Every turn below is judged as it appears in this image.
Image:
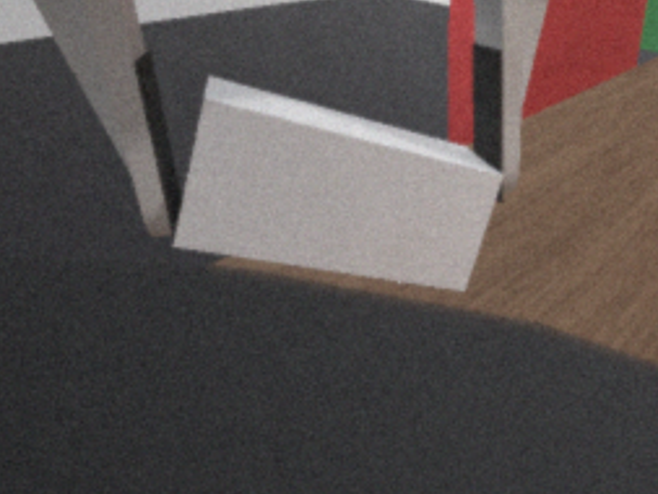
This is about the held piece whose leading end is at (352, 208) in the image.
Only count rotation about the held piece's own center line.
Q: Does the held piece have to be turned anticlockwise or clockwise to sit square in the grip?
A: anticlockwise
